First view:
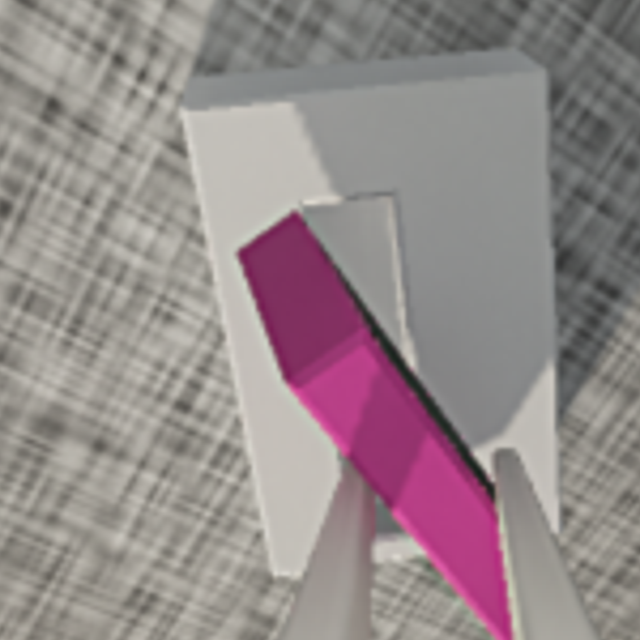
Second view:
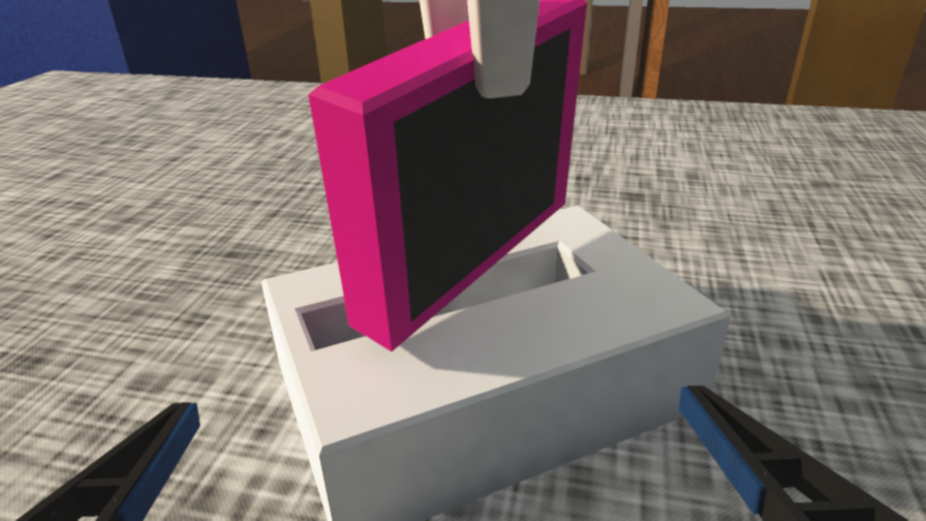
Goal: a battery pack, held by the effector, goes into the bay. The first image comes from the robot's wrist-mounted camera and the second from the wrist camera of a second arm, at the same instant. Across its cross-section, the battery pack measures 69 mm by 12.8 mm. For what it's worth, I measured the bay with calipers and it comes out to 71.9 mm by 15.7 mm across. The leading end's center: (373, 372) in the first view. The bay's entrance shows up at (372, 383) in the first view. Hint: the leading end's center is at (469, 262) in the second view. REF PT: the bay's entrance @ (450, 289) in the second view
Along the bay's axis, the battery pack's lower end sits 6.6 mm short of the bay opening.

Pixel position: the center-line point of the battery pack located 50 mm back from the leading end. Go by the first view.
(446, 507)
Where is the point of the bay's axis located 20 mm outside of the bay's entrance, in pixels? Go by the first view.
(383, 427)
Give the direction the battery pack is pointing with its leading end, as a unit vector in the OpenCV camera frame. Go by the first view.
[-0.31, -0.51, 0.80]
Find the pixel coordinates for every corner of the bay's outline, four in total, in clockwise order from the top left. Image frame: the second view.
(300, 309), (557, 243), (589, 270), (315, 347)
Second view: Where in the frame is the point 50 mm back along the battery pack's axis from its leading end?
(468, 64)
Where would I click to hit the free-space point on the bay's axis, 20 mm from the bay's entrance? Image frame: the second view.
(448, 217)
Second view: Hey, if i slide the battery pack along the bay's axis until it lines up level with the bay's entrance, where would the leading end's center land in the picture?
(469, 284)
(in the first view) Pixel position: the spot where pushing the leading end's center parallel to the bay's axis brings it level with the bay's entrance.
(370, 359)
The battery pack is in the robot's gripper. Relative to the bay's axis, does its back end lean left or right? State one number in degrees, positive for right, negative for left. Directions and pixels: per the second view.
0
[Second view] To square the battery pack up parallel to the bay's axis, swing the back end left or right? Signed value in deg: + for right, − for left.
0
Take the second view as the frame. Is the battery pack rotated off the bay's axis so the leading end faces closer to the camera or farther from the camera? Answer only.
farther
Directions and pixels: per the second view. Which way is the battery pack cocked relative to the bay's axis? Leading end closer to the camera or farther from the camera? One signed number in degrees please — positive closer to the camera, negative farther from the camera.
-8
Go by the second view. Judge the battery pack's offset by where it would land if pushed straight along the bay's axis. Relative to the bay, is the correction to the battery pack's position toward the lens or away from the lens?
Toward the lens
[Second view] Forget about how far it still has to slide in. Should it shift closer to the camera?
Yes
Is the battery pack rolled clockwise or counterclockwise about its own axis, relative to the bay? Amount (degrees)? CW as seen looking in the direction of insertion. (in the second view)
counterclockwise, 27°
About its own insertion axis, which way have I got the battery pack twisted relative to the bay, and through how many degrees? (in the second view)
Counterclockwise, through 27 degrees.
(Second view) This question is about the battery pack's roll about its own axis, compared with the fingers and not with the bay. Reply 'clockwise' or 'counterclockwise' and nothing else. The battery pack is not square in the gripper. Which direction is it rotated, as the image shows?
counterclockwise
